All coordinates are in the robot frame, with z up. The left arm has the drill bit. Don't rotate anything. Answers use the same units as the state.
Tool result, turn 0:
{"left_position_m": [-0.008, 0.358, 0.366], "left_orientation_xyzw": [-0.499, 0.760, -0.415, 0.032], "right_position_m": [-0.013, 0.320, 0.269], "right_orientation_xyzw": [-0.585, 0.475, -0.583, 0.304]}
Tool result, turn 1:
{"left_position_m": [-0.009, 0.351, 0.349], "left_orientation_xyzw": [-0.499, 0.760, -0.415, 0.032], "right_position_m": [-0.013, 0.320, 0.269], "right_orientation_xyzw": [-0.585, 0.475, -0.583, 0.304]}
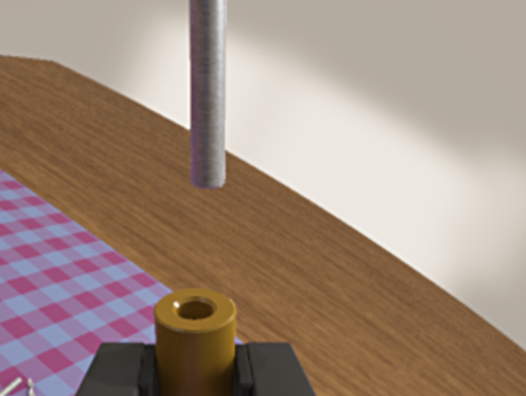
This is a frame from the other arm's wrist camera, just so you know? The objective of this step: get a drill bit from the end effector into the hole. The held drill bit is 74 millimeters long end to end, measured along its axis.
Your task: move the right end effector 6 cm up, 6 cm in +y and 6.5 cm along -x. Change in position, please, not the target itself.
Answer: [-0.065, 0.060, 0.060]
